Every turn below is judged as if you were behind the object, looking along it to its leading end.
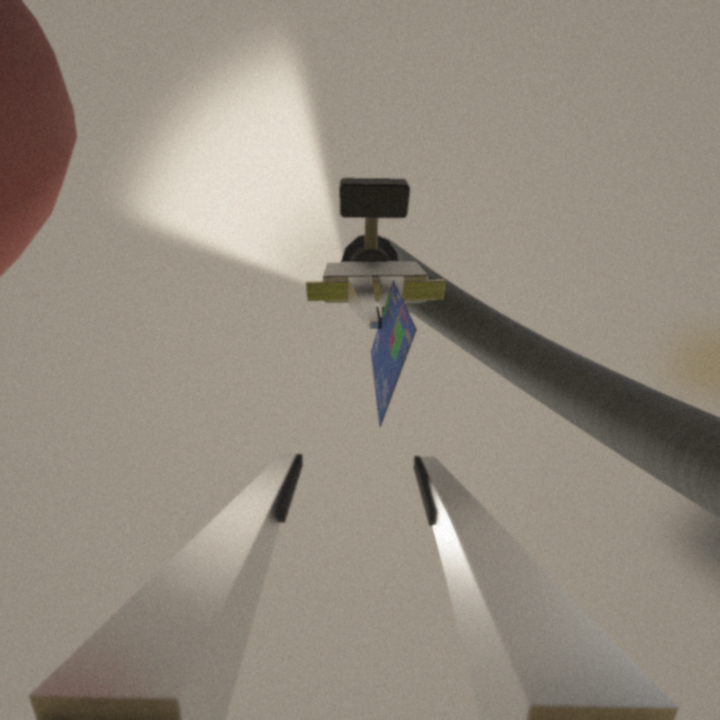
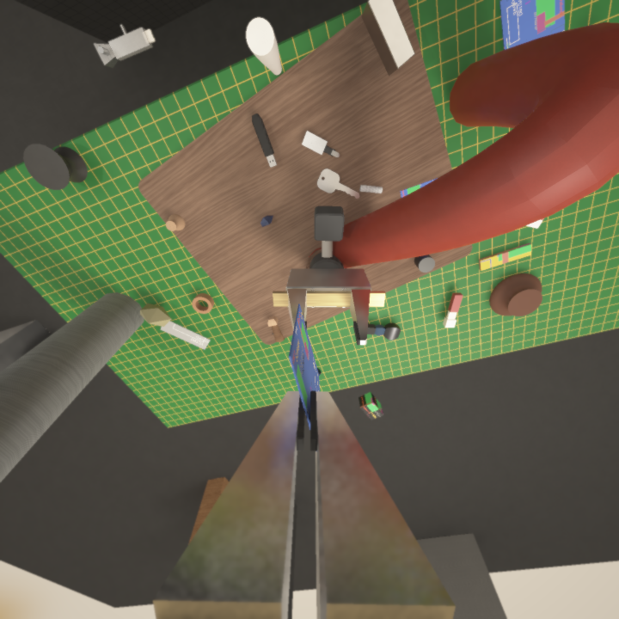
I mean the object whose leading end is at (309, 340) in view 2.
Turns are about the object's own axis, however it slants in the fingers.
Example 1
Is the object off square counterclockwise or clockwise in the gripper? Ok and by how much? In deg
Counterclockwise, 15°
